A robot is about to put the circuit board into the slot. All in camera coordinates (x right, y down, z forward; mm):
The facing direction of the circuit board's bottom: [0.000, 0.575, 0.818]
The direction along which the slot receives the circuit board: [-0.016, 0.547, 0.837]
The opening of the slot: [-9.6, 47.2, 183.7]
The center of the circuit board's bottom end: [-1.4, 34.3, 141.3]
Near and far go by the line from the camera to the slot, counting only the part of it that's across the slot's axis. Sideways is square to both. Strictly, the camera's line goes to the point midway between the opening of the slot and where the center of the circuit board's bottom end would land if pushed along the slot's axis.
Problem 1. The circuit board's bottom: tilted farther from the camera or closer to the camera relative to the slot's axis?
Closer
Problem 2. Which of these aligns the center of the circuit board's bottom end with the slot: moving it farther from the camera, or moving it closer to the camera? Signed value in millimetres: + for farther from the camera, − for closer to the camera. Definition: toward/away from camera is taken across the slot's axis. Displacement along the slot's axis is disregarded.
12.7
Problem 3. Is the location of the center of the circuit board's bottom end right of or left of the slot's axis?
Right
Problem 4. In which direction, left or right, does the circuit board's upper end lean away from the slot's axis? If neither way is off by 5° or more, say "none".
none
